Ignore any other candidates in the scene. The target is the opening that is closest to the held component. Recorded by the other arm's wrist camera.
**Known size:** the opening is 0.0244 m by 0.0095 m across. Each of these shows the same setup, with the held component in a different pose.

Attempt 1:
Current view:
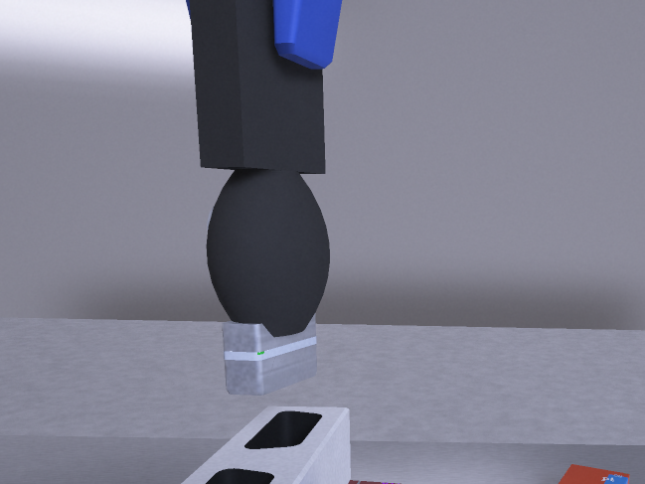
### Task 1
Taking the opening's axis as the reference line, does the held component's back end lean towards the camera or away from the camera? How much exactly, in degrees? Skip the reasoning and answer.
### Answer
towards, 1°
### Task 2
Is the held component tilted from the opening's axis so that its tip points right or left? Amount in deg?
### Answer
0°

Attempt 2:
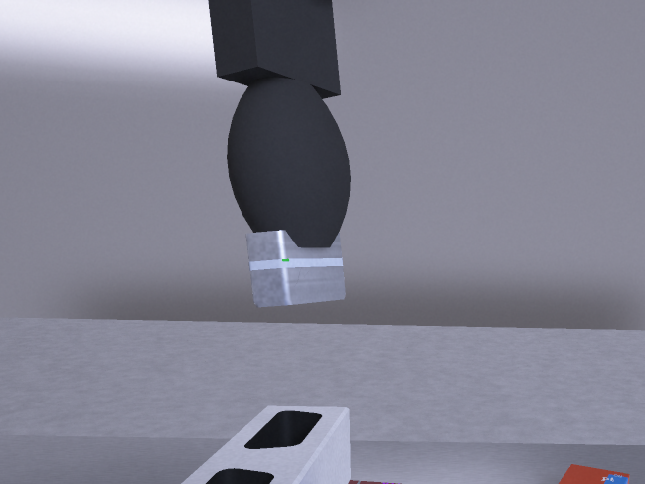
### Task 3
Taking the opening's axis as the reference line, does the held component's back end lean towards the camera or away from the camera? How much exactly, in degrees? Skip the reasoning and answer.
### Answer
away, 6°
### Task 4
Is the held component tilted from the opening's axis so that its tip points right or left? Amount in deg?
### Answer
right, 4°
